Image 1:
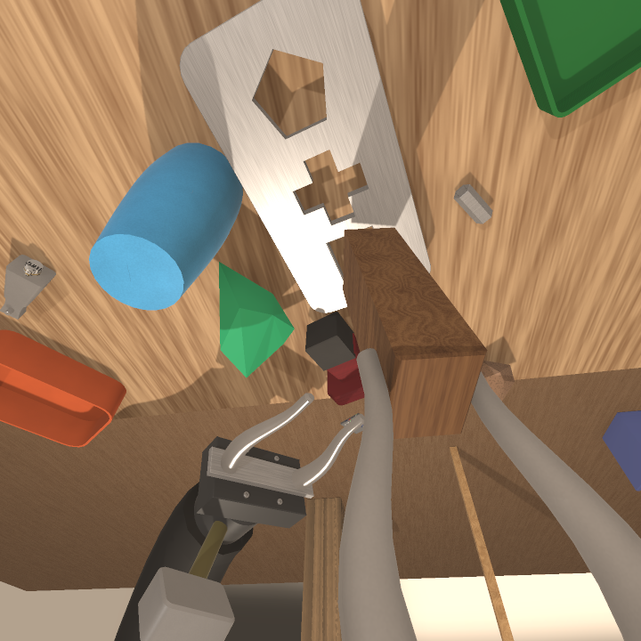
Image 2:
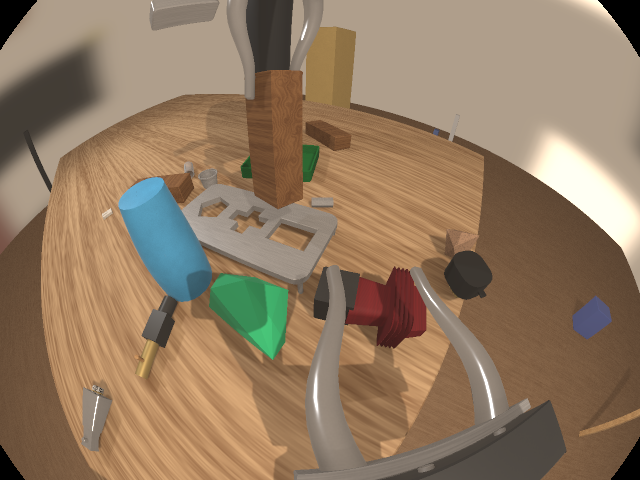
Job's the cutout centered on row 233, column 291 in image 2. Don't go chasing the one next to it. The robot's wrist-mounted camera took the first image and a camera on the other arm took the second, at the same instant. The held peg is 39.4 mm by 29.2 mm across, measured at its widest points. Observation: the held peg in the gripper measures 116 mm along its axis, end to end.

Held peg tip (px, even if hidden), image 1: (367, 259)
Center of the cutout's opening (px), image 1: (359, 260)
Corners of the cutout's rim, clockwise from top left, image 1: (327, 243), (371, 226), (389, 276), (348, 290)
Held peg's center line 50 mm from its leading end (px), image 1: (386, 301)
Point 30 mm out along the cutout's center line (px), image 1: (362, 284)
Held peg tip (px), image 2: (278, 197)
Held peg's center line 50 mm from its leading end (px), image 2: (274, 147)
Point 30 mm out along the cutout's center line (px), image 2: (290, 209)
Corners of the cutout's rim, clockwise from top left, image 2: (281, 217), (317, 229), (303, 250), (265, 237)
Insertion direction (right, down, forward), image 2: [-0.03, 0.67, 0.74]
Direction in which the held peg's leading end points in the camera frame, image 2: [-0.02, 0.78, 0.63]
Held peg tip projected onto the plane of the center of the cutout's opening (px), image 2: (280, 222)
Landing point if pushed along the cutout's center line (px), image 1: (363, 234)

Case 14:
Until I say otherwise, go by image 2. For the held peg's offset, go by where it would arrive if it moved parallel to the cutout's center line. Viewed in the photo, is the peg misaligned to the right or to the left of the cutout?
Left

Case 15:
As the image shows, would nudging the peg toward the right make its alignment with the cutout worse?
No

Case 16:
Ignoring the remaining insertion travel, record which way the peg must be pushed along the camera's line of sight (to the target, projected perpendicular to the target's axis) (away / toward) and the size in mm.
Toward, 17.1 mm

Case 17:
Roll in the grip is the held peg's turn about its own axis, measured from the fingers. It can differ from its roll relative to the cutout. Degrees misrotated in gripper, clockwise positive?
-7.8°

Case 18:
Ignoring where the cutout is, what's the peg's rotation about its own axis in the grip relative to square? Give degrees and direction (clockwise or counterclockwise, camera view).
7.8° counterclockwise

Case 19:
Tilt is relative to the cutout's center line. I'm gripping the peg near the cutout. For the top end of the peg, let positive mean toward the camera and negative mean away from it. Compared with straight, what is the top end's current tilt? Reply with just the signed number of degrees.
-8.9

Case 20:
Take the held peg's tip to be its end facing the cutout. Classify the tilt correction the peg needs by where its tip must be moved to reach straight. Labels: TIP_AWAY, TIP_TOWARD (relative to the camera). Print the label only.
TIP_AWAY

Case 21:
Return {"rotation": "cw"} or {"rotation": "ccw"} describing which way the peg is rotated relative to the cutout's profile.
{"rotation": "cw"}

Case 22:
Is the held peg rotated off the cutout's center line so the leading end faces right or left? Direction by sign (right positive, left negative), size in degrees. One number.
-0.8
